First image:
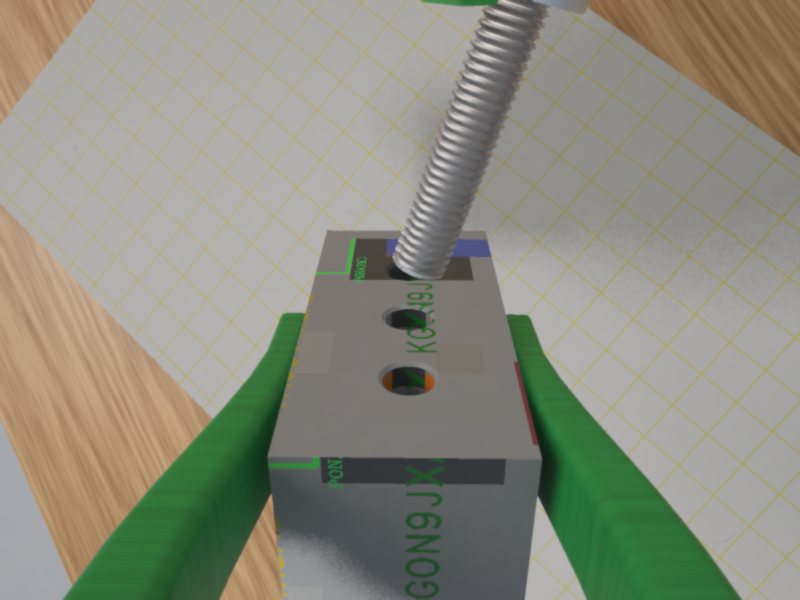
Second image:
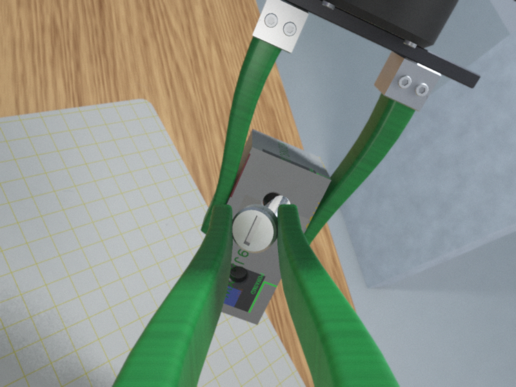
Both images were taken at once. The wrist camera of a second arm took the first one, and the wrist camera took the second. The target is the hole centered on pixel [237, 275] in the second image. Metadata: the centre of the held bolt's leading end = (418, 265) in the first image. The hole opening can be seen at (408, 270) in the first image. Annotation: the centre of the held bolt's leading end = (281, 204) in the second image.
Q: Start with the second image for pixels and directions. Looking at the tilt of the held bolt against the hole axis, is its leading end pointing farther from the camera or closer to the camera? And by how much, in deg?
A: Farther, 10°
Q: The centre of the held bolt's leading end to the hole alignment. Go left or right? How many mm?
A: Left, 20 mm
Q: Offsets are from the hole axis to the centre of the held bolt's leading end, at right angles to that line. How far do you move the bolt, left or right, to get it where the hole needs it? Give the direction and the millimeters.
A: 20 mm left
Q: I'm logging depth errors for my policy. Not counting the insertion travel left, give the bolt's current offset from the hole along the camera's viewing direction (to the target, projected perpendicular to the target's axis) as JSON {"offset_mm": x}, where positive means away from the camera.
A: {"offset_mm": -47}
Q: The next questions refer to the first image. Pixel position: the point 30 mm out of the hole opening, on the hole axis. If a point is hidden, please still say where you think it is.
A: (409, 136)
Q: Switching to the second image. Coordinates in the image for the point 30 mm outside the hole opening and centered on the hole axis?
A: (235, 310)
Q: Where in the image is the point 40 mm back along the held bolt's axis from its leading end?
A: (255, 227)
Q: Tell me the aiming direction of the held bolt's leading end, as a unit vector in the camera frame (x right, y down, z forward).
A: [0.25, -0.16, 0.95]
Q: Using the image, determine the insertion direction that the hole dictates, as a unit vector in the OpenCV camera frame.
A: [-0.01, -0.34, 0.94]
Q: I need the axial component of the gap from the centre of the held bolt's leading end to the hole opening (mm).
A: 25 mm
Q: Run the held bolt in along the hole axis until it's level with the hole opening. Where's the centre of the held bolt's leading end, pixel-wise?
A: (278, 184)
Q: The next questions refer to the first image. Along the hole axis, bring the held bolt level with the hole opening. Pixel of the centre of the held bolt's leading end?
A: (416, 409)
